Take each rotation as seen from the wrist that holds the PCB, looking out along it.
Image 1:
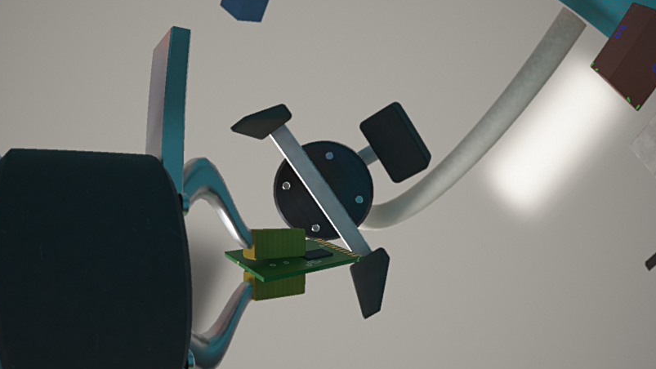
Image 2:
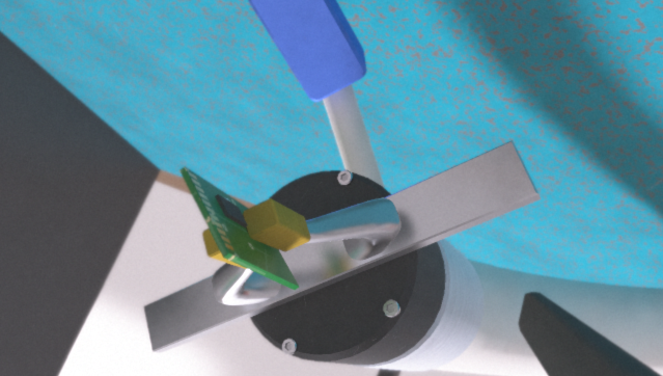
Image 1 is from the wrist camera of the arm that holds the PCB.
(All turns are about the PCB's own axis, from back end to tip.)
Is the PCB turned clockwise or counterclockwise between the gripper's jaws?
clockwise

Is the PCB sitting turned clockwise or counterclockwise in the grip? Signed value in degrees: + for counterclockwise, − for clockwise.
-13
